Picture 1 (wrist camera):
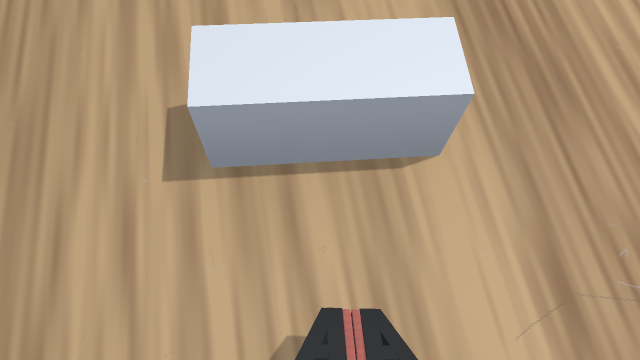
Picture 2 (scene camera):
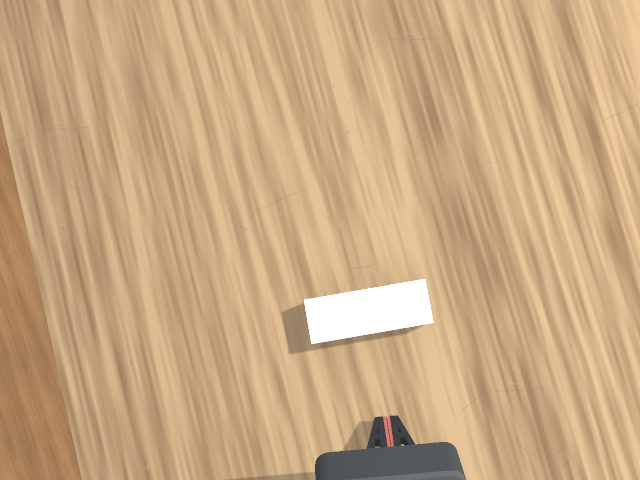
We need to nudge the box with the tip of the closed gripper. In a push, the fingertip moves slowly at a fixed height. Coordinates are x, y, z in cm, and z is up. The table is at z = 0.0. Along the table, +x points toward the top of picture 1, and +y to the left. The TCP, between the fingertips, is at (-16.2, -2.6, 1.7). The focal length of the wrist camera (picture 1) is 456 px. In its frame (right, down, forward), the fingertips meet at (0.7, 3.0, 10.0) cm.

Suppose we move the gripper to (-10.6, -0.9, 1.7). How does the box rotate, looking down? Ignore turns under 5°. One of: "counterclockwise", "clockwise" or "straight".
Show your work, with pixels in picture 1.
The push goes from (350, 318) to (279, 105).
In picture 1, it goes mostly up.
The center of mass is at (326, 96).
The push's line passes left of the center of mass.
Pushing up, left of the center of mass, turns it clockwise.
Answer: clockwise
